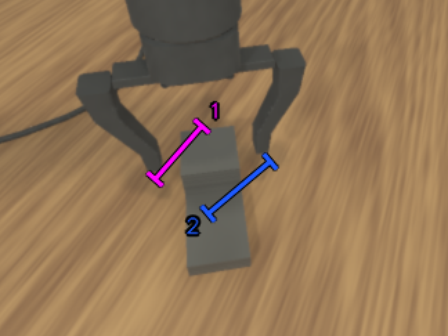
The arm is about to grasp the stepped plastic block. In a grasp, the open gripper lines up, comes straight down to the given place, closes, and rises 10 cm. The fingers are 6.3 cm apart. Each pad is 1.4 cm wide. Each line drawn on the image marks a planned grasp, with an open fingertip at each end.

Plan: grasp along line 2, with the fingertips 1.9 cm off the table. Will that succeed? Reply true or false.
false
